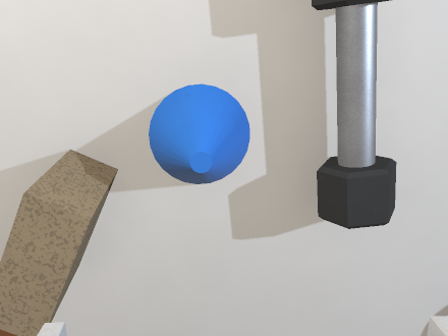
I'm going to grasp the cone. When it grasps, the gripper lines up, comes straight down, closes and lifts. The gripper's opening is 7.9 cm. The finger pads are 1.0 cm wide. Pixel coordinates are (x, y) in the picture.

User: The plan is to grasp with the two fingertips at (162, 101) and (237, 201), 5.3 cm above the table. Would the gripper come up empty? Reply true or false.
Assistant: false
